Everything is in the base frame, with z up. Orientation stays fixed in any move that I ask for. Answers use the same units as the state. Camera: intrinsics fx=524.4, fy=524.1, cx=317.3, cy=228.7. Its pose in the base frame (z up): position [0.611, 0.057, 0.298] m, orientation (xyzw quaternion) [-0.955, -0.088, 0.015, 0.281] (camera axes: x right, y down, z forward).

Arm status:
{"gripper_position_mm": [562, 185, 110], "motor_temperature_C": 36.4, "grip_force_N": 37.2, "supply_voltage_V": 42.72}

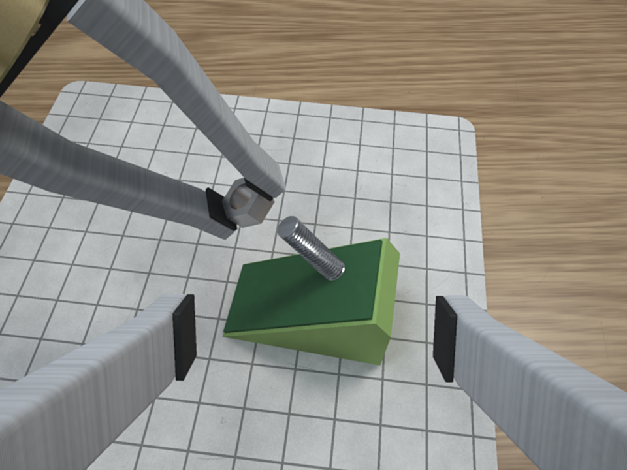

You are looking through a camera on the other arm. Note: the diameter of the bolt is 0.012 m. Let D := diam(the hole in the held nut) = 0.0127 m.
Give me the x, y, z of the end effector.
[562, 185, 110]
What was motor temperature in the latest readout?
36.4 C
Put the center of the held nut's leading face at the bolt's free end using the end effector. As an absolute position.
[576, 184, 100]
